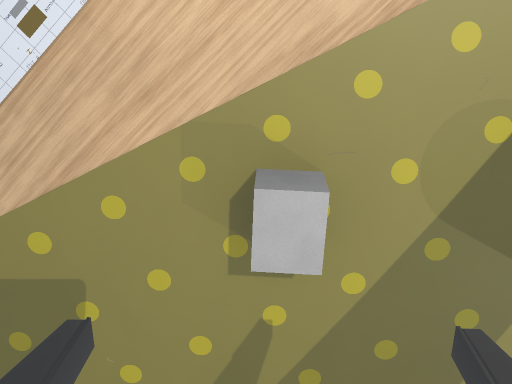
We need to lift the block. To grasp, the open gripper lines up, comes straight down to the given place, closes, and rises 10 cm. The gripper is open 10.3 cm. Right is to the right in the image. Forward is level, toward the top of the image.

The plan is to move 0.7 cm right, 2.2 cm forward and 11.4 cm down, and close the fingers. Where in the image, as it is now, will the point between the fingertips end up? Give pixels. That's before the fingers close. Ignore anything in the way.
[286, 158]

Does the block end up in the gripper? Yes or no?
No

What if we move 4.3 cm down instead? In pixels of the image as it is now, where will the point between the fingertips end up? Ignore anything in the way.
[272, 265]

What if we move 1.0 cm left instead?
[236, 335]
